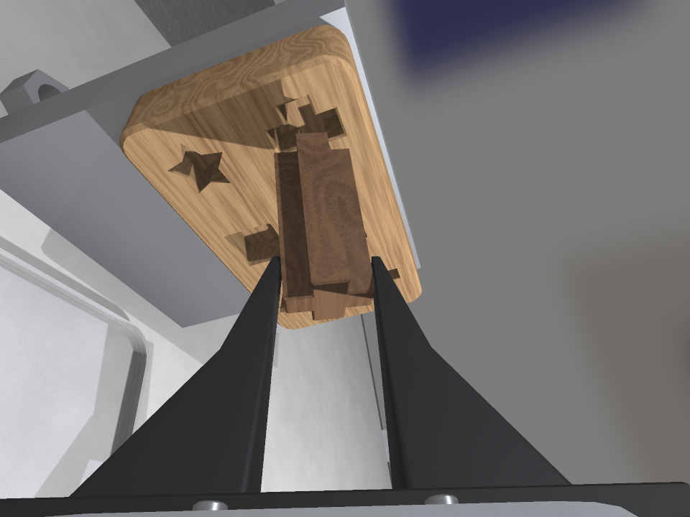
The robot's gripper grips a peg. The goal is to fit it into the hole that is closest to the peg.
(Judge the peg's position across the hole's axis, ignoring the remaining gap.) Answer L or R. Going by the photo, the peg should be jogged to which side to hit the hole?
L
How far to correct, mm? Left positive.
1.7 mm
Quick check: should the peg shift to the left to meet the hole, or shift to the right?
It should shift to the left.
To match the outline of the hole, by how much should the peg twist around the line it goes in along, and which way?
Anticlockwise, 20°.
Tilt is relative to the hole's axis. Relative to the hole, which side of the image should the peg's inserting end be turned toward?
Right
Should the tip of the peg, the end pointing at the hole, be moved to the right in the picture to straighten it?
Yes
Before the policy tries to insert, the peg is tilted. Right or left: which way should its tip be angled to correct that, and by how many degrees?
Right, 4 degrees
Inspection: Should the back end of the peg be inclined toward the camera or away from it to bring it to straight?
The back end should be inclined 10° toward the camera.
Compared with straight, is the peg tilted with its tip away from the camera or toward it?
It's tilted with its tip toward the camera.
